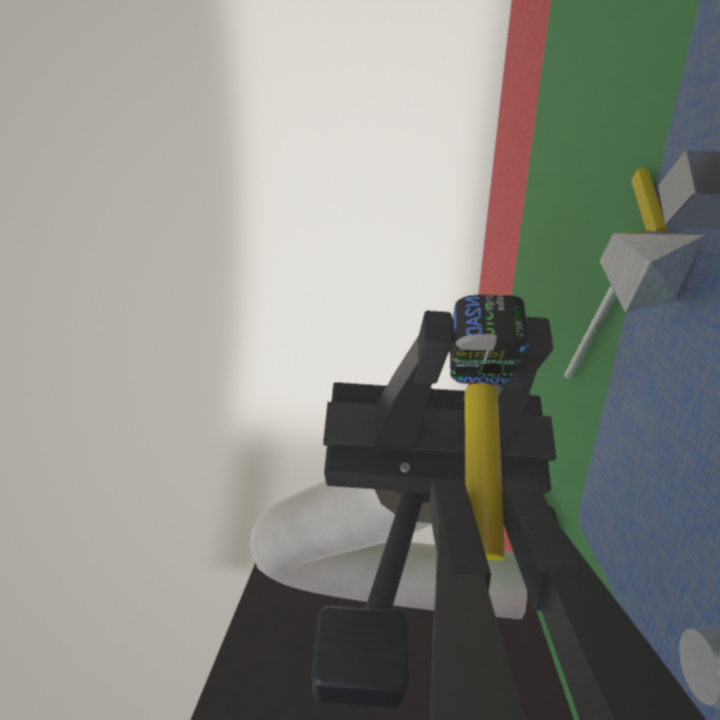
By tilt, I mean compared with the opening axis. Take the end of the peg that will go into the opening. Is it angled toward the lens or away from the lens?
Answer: Away from the lens
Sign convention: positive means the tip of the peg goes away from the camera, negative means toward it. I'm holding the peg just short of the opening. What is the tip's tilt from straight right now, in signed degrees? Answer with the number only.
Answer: 3
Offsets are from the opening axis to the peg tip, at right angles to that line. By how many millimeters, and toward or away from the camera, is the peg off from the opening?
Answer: 2.2 mm toward the camera.
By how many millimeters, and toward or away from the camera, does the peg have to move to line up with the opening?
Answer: 2.2 mm away from the camera.
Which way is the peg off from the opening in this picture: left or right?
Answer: left
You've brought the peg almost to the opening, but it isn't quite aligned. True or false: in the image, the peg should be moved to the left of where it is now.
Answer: False
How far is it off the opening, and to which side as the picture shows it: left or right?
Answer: 3.5 mm to the left
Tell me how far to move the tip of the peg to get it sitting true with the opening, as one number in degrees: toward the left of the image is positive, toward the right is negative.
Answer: 2°
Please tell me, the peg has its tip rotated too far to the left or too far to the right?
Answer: Too far to the right.
